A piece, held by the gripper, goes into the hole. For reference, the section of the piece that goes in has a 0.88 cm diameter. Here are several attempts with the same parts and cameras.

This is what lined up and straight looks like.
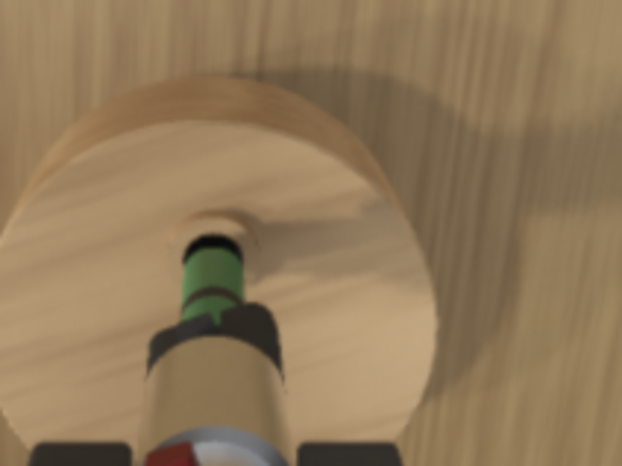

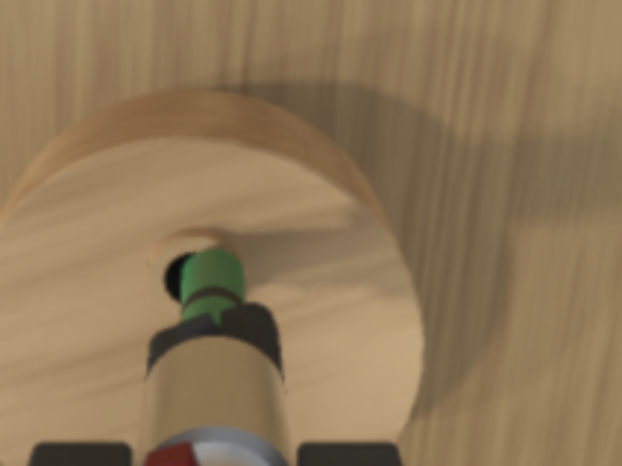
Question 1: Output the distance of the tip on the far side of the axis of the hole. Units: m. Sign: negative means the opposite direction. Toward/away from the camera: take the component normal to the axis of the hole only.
-0.0015
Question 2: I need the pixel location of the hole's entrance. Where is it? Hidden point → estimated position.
(194, 280)

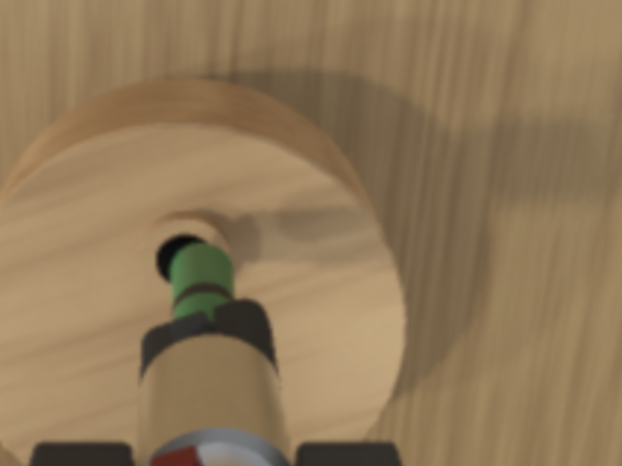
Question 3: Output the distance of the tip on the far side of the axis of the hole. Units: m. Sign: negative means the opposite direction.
-0.0020
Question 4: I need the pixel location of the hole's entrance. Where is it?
(185, 260)

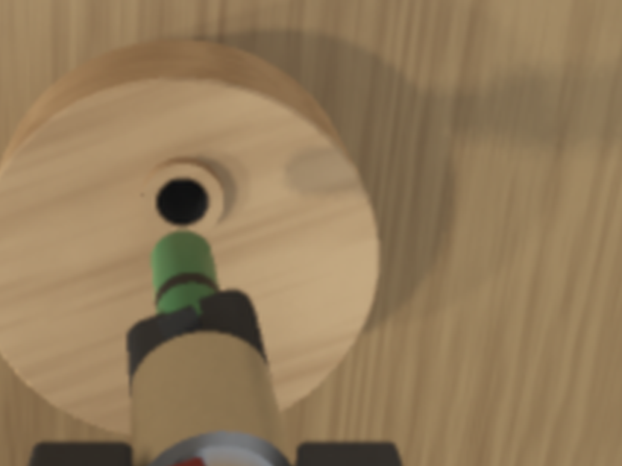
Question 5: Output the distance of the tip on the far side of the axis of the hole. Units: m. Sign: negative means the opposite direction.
-0.0025
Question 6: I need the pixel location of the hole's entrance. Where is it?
(182, 202)

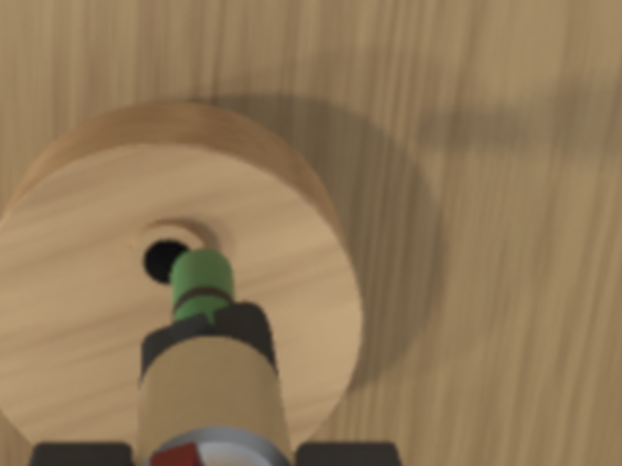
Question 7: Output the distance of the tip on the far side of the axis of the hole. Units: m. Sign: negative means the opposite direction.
-0.0115
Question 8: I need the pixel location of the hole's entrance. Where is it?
(168, 262)

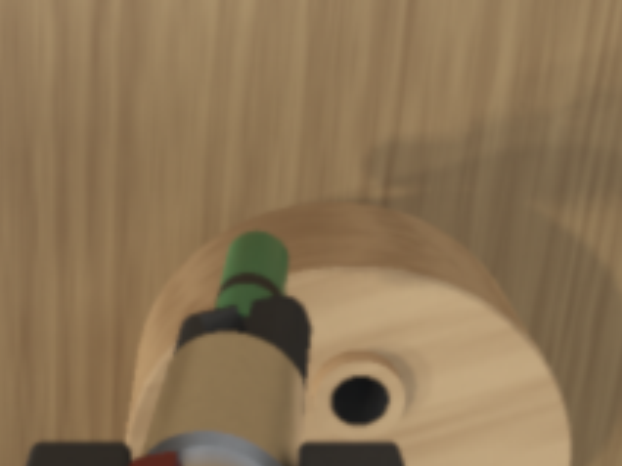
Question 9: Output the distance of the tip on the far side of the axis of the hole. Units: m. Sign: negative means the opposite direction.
-0.0285
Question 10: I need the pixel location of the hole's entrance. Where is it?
(359, 400)

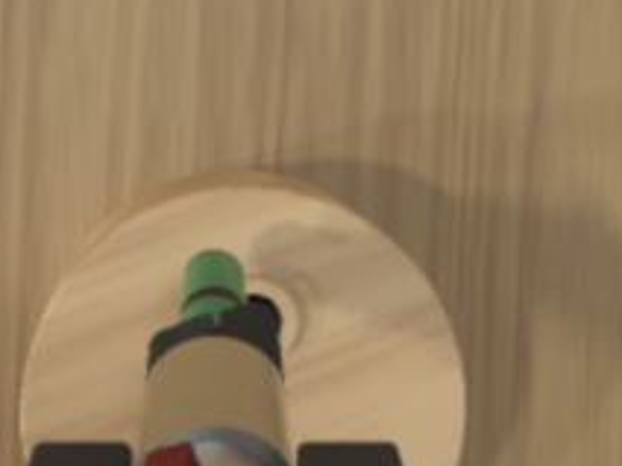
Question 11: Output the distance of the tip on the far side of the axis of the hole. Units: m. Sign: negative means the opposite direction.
-0.0119
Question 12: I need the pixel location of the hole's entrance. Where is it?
(253, 322)

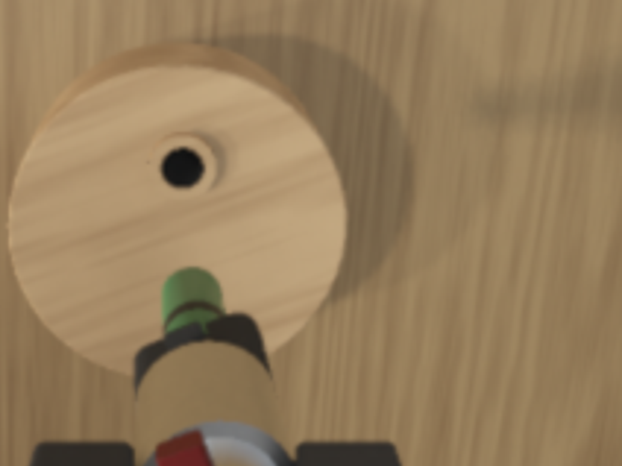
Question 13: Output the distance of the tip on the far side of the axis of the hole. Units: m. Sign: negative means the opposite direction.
0.0000
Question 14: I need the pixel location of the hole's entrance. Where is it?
(182, 168)
